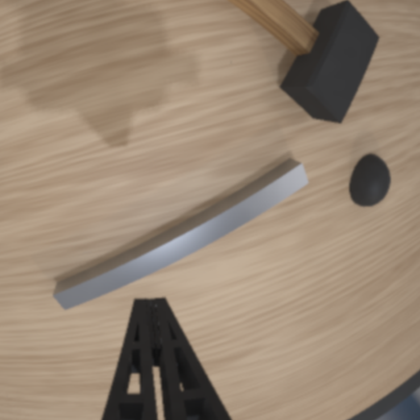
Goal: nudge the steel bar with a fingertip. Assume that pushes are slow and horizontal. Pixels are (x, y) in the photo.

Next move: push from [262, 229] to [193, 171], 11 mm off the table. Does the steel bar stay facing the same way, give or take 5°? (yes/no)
no
